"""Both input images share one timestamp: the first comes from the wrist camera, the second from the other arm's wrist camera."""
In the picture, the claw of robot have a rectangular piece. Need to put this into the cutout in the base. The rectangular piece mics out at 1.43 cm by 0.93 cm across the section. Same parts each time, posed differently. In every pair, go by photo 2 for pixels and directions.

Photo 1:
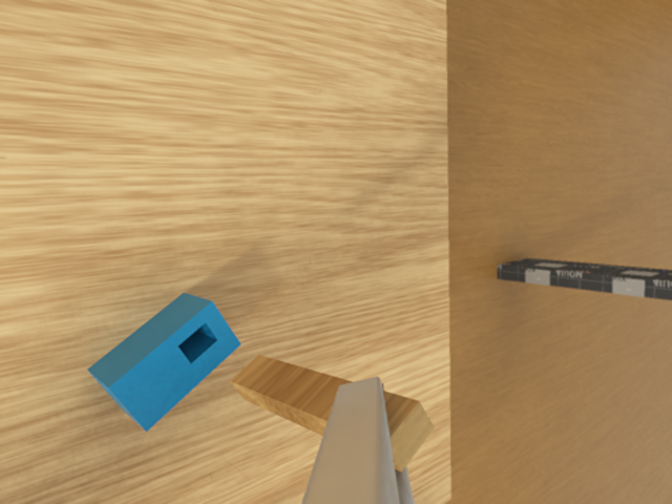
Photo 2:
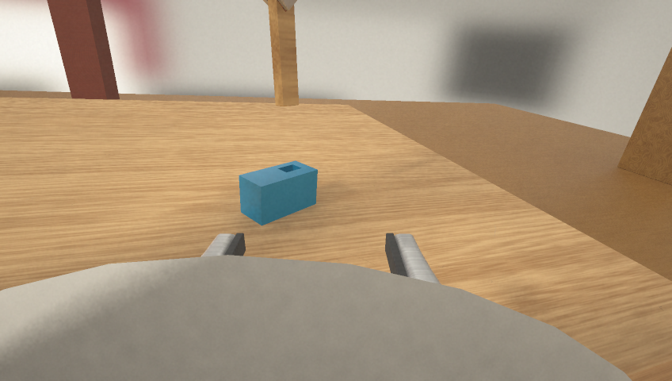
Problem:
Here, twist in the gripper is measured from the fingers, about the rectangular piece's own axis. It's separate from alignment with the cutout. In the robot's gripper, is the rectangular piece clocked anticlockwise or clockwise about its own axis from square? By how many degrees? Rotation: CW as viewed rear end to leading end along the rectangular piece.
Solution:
7.2 degrees anticlockwise

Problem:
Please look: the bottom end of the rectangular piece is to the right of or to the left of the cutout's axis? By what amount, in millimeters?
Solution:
2 mm left

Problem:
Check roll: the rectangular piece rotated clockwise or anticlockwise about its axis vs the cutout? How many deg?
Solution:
1.2 degrees clockwise

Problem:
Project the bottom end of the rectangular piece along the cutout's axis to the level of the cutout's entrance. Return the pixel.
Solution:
(286, 169)

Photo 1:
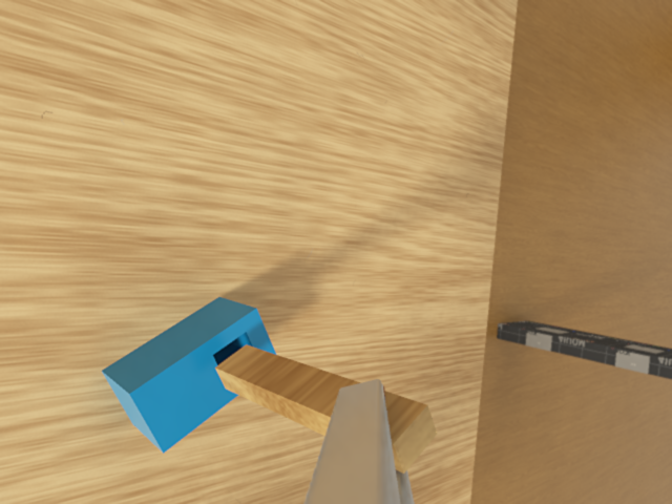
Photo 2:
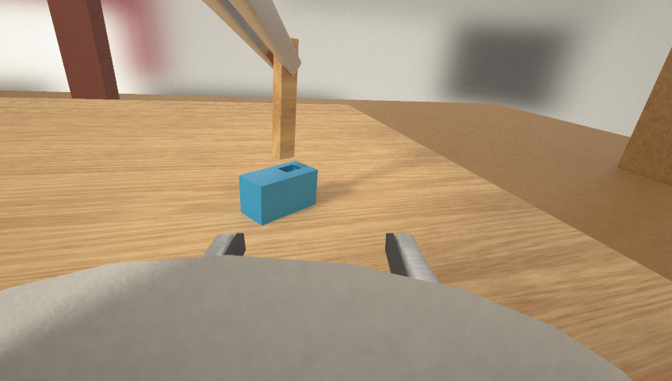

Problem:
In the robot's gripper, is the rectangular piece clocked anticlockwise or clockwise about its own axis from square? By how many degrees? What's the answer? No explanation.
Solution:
0.0 degrees

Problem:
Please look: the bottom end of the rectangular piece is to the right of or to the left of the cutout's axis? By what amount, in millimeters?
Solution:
5 mm left

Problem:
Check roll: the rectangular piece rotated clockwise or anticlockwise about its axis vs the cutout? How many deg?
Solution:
0.0 degrees

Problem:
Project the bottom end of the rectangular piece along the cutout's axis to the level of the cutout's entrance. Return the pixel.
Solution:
(283, 169)

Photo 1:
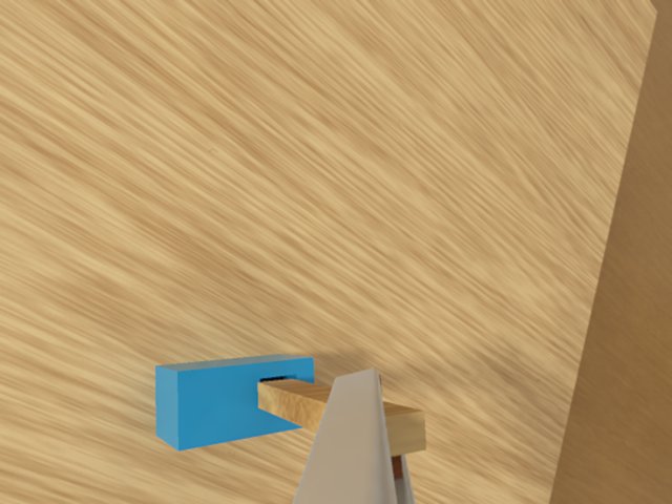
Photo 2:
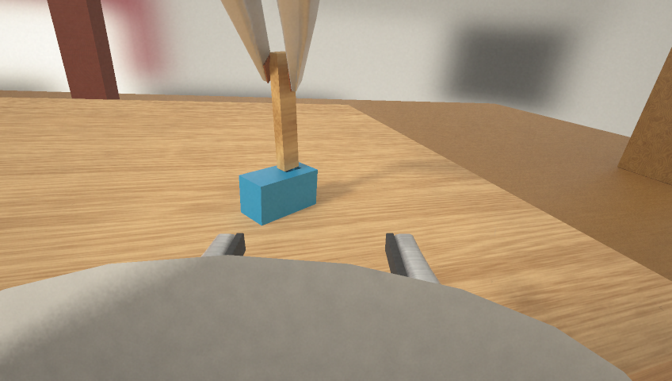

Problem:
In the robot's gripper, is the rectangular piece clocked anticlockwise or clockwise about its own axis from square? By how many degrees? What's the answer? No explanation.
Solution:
28.6 degrees clockwise

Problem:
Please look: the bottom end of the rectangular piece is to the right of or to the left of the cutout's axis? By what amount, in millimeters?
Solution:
1 mm left

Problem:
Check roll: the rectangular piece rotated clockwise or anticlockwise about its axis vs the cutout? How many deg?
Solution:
0.6 degrees clockwise

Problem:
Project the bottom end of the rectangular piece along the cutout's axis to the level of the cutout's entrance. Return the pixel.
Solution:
(288, 169)

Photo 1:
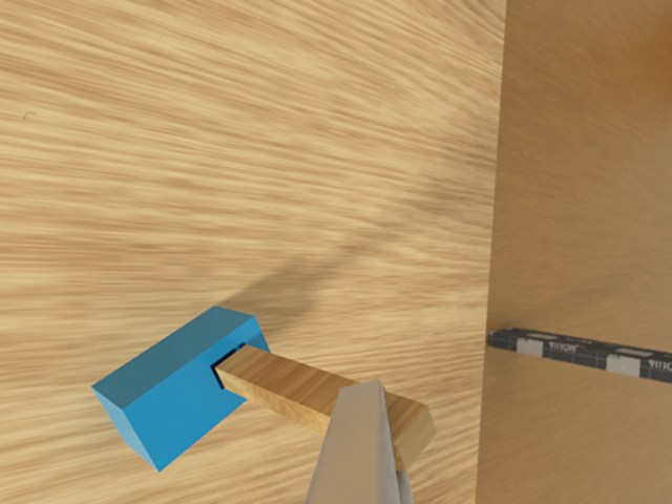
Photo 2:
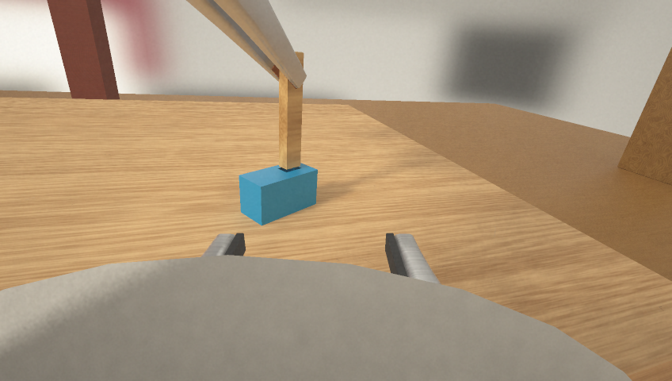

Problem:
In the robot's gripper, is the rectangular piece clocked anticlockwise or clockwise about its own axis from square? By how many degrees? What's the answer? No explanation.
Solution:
0.0 degrees

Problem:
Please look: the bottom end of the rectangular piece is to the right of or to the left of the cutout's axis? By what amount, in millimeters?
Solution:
0 mm

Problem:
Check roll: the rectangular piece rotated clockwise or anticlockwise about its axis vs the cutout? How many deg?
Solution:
0.0 degrees

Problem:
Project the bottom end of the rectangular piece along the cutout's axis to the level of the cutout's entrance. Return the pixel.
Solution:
(289, 168)

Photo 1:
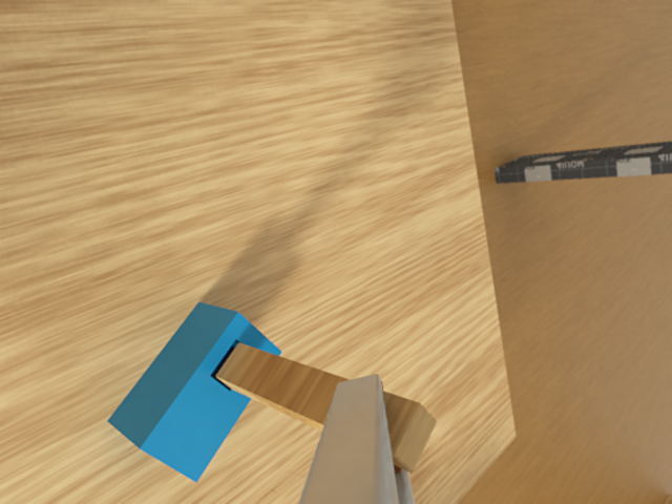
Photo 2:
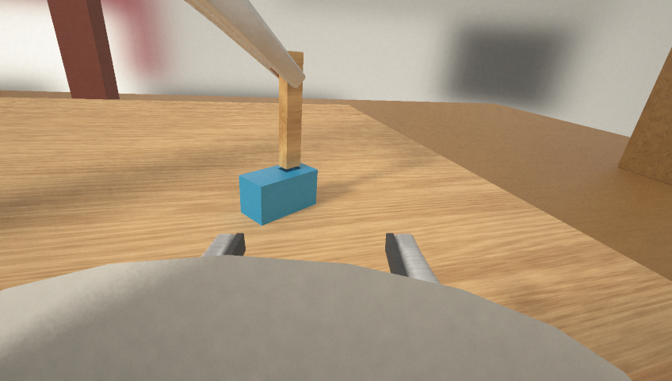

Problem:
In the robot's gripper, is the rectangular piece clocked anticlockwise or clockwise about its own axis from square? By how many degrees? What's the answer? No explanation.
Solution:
21.6 degrees anticlockwise

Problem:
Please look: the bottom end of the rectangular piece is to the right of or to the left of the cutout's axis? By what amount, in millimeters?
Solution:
0 mm

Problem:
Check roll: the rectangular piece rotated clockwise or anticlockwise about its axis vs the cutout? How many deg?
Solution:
0.0 degrees

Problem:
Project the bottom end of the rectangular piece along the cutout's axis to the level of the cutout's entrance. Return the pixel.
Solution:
(289, 168)
